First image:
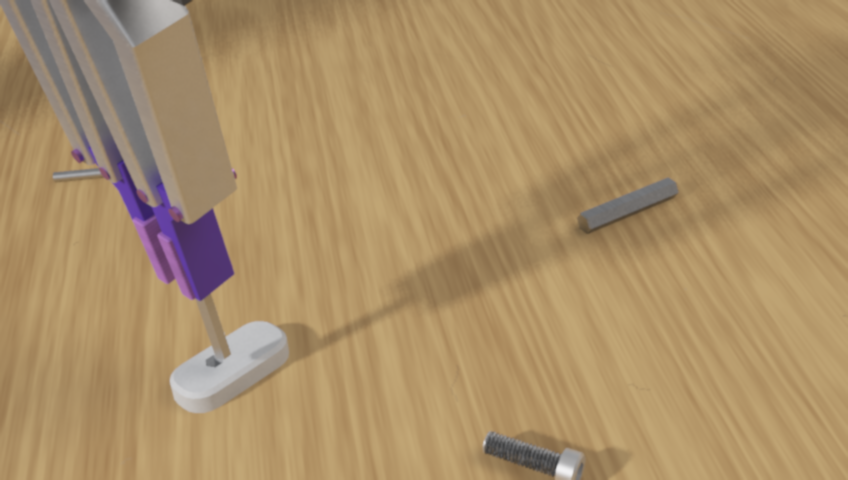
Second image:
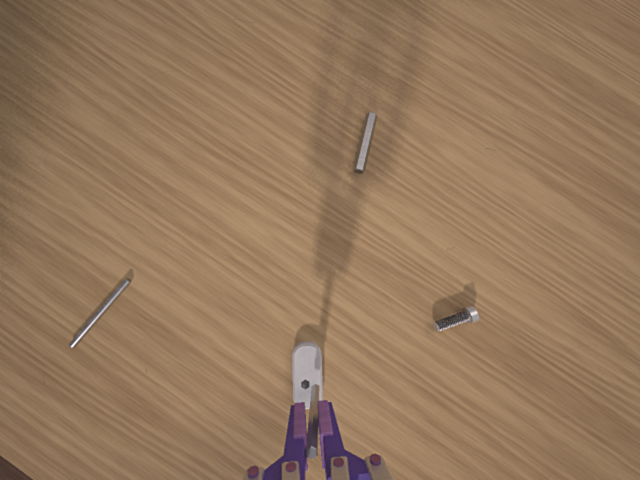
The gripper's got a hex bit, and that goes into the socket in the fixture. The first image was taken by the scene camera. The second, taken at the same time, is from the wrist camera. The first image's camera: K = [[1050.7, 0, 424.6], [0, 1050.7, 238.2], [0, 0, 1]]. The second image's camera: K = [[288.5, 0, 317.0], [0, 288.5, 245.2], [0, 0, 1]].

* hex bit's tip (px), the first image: (223, 354)
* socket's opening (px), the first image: (214, 361)
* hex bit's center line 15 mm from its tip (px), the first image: (212, 322)
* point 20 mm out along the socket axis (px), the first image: (204, 318)
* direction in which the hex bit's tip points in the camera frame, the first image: [0.14, 0.79, 0.59]
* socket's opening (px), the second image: (305, 384)
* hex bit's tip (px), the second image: (315, 387)
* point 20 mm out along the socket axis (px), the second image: (304, 396)
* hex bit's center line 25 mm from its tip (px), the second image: (314, 407)
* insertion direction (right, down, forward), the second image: [-0.03, 0.10, 0.99]
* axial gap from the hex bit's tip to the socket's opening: 7 mm
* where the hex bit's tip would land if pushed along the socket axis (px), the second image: (315, 384)
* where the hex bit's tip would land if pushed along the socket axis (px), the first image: (226, 370)
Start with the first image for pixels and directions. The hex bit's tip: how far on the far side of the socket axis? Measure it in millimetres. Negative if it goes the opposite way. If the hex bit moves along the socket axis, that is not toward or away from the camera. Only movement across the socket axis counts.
-6
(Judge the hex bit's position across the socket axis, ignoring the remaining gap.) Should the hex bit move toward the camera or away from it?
away
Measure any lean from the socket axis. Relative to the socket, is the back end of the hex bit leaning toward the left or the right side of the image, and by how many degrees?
Toward the left side, 5 degrees
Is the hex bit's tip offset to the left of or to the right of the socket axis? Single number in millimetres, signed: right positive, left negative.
4
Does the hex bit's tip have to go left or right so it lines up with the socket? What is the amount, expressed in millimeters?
4 mm left
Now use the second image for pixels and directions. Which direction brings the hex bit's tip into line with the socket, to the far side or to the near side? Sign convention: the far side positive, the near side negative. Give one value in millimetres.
0
